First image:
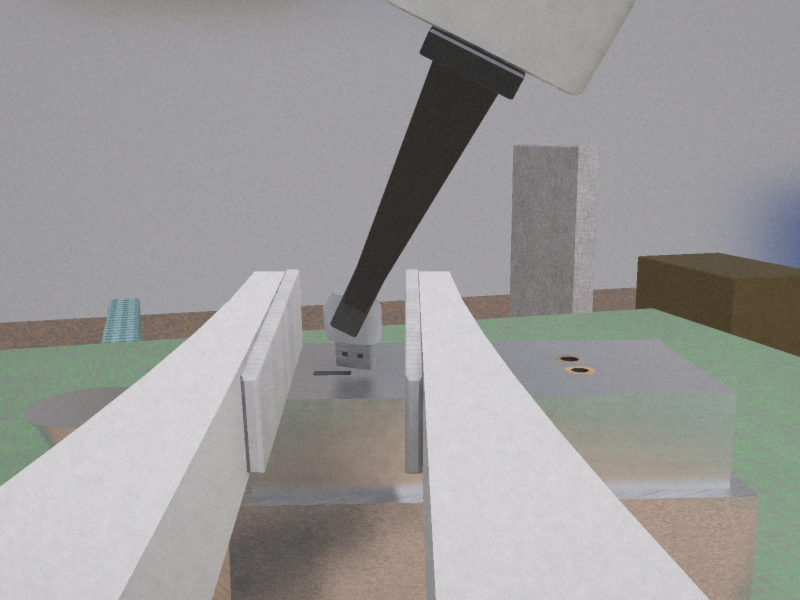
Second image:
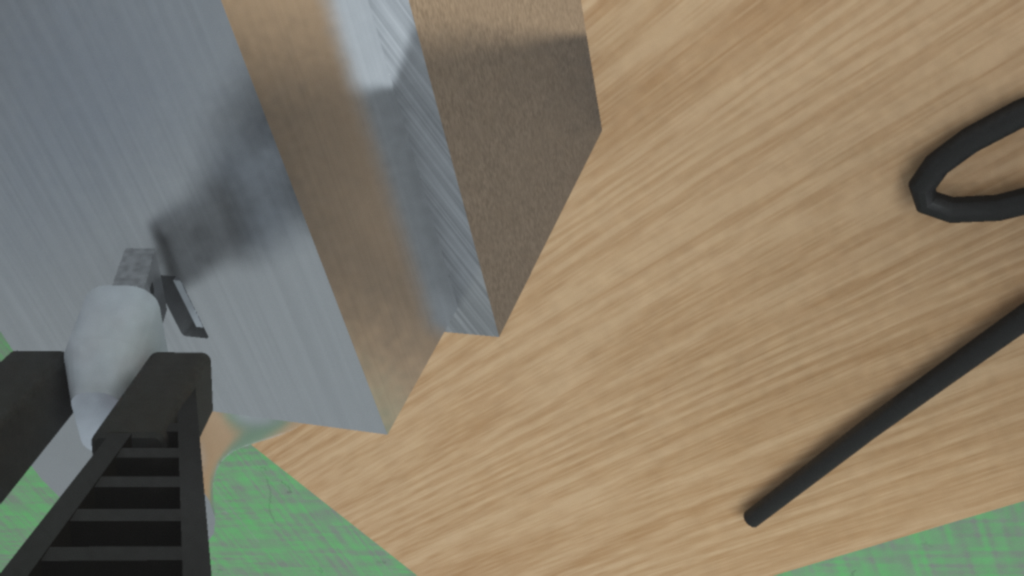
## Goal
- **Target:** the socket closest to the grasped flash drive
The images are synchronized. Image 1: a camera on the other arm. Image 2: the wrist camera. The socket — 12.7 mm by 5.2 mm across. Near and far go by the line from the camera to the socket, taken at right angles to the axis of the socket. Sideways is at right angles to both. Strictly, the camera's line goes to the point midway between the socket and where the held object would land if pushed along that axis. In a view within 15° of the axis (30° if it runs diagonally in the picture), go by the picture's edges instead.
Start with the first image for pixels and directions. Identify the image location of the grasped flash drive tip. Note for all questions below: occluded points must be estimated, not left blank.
[355, 364]

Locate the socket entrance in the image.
[332, 373]

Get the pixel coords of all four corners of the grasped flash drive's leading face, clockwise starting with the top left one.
[339, 358], [373, 362], [370, 370], [336, 366]

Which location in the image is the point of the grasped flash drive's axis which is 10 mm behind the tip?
[353, 340]

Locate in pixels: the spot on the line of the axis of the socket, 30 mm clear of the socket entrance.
[330, 285]

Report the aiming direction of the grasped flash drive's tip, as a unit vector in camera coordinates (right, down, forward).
[0.01, 0.84, 0.55]

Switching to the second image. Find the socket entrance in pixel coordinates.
[180, 307]

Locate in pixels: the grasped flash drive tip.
[146, 279]

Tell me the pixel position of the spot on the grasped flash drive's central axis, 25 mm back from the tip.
[108, 399]

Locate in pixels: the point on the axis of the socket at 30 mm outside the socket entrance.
[62, 451]

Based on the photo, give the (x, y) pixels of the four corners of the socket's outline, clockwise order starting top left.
[151, 274], [179, 276], [209, 338], [182, 335]

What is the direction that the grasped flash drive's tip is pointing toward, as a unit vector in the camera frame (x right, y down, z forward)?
[-0.06, -0.64, 0.77]

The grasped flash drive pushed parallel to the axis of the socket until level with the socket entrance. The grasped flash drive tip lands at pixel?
[156, 268]

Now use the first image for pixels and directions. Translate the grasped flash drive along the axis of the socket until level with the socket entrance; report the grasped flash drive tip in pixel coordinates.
[355, 372]

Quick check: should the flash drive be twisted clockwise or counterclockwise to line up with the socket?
counterclockwise

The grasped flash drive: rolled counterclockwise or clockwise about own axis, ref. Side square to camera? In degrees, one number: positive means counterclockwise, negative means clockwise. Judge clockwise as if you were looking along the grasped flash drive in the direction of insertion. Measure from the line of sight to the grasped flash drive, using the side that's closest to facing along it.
-17

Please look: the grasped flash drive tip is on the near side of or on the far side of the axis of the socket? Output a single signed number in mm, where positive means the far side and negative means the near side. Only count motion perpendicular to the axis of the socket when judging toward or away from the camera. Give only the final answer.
+0.8

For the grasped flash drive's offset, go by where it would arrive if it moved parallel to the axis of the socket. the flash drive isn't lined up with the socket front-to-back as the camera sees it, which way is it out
back, away from the camera

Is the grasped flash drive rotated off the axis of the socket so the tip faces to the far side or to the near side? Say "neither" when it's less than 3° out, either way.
far side

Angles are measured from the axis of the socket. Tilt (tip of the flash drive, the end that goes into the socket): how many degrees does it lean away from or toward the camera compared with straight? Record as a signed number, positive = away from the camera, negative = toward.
22°

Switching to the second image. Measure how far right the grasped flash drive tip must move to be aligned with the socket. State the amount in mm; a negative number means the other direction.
+6.5

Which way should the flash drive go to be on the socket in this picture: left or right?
right
